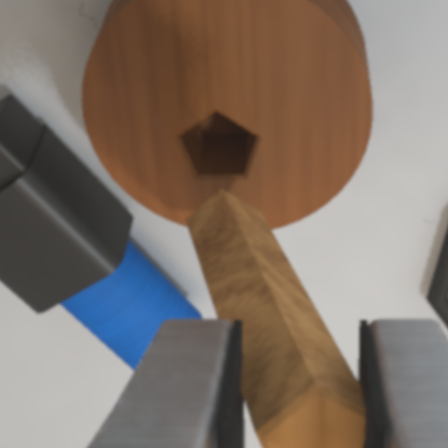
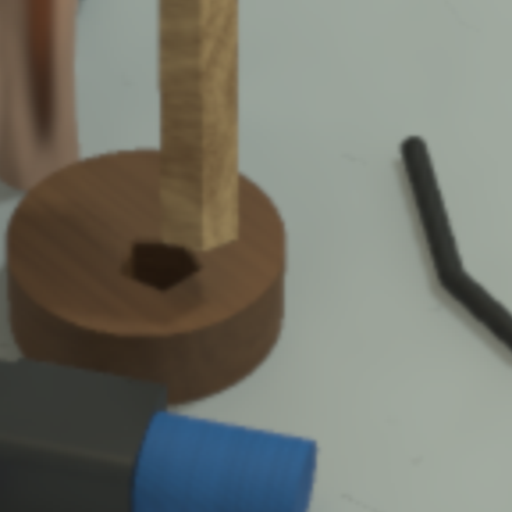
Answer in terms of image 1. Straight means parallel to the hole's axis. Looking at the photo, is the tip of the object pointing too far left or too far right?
It's pointing too far left.
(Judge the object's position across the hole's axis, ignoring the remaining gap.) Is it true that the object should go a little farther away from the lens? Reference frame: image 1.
No
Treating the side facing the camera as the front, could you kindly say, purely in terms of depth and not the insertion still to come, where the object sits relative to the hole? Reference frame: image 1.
Behind it
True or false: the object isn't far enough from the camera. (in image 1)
False
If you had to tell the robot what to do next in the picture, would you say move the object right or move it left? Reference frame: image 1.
I'd say move it left.
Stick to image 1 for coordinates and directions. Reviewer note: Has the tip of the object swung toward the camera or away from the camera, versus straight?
The tip has swung 18° away from the camera.
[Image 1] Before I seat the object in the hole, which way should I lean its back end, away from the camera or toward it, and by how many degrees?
Away from the camera, by 18 degrees.
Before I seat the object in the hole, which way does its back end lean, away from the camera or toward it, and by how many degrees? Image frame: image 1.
Toward the camera, by 18 degrees.
